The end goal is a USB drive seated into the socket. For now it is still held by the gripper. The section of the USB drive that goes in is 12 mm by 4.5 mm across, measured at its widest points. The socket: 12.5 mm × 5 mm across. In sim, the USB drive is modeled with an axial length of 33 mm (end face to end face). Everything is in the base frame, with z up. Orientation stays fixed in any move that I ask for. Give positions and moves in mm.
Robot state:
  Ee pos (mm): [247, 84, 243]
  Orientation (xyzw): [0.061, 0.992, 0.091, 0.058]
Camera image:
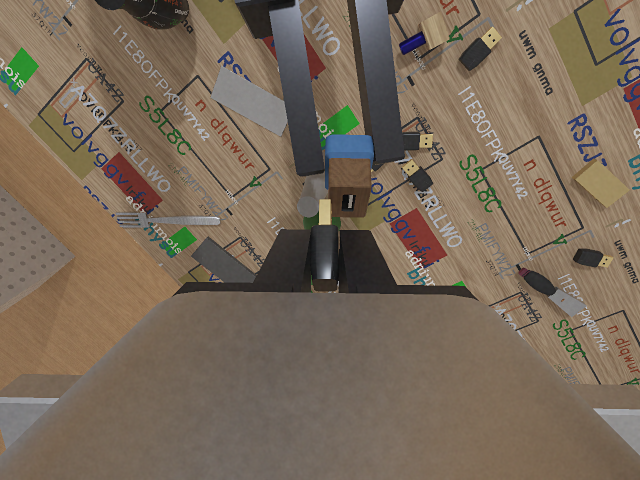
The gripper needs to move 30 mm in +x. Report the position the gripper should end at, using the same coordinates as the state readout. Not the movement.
[277, 84, 243]
